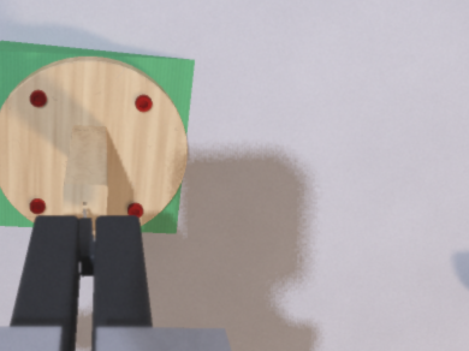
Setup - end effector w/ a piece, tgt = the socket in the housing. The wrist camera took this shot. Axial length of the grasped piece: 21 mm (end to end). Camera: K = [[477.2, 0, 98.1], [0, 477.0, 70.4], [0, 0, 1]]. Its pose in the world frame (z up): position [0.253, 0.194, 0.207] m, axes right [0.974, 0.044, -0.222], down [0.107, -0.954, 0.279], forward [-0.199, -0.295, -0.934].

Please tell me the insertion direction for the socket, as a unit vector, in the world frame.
[-0.21, 0.00, -0.98]
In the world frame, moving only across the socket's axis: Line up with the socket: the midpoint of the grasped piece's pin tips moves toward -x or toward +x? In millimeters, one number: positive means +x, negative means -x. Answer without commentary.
0.0
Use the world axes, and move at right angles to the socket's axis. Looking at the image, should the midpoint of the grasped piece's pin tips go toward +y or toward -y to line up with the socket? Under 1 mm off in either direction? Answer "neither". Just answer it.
neither
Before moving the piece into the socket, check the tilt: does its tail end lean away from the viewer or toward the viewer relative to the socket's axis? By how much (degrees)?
1.5° away
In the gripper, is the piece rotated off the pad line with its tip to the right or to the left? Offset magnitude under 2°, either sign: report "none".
Left
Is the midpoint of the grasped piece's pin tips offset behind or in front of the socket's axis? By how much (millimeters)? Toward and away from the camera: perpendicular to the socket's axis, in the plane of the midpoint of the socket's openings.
0.5 mm in front
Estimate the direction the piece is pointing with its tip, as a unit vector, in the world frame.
[-0.29, 0.03, -0.96]
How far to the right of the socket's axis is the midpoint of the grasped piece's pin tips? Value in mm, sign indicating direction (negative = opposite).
0.0
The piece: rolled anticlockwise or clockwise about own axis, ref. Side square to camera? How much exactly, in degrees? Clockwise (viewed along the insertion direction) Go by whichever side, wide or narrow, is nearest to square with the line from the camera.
Unclear from this view: probably between 21.0° clockwise and 8.0° anticlockwise. A closer look or another angle would help.
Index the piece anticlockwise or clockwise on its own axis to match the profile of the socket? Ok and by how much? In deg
Unclear from this view: probably between 18.0° clockwise and 11.0° anticlockwise. A closer look or another angle would help.
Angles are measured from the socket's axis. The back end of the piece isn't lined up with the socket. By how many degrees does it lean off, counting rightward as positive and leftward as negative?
+4.8°
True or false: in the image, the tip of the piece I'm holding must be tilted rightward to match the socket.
True
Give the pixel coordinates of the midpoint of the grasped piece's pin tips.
(84, 213)
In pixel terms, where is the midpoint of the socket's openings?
(84, 207)
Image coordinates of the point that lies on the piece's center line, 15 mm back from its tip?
(86, 249)
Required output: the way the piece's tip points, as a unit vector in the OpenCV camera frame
[-0.07, -0.32, 0.94]
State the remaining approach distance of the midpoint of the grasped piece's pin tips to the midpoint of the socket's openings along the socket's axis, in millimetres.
3.4 mm
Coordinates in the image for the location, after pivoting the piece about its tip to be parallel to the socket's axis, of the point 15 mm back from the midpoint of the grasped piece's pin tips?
(82, 248)
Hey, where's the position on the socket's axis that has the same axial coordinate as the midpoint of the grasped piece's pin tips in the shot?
(84, 214)
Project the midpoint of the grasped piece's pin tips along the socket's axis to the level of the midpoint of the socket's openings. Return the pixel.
(84, 206)
